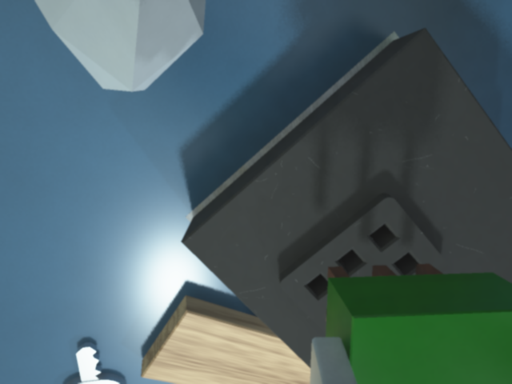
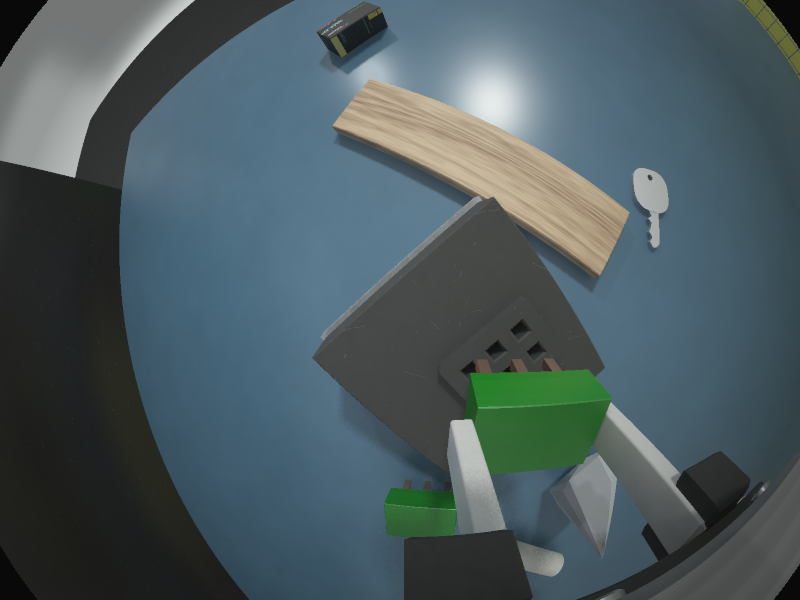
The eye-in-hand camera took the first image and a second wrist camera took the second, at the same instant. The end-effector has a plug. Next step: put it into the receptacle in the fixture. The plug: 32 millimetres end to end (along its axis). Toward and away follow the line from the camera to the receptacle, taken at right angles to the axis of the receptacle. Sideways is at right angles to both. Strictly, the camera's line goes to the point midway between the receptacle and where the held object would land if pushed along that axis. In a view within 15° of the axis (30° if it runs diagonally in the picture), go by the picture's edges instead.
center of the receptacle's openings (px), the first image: [363, 275]
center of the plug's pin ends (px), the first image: [377, 292]
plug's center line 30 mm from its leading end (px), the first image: [443, 368]
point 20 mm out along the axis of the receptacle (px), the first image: [387, 315]
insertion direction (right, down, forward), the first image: [0.00, -0.26, 0.97]
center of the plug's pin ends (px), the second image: [512, 378]
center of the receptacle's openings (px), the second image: [504, 362]
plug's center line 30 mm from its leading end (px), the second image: [538, 437]
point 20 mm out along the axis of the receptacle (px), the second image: [522, 388]
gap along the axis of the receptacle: 11.1 mm
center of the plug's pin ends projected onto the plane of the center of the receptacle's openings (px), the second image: [503, 364]
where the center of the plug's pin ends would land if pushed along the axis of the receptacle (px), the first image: [364, 272]
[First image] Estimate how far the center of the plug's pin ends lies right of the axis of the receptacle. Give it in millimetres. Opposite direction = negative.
0.9
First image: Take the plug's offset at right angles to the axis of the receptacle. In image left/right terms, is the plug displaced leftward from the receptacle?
No
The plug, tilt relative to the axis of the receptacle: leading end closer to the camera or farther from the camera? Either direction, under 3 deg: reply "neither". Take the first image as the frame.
neither
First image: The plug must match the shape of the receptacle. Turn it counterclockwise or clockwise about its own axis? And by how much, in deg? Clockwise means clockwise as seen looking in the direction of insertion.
counterclockwise, 42 deg
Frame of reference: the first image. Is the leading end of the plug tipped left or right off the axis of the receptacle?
left
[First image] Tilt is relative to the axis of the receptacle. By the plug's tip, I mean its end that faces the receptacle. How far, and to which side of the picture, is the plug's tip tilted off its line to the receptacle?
5° to the left
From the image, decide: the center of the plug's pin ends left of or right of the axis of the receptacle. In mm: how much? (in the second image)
left, 0.9 mm
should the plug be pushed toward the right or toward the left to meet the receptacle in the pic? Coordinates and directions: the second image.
toward the right
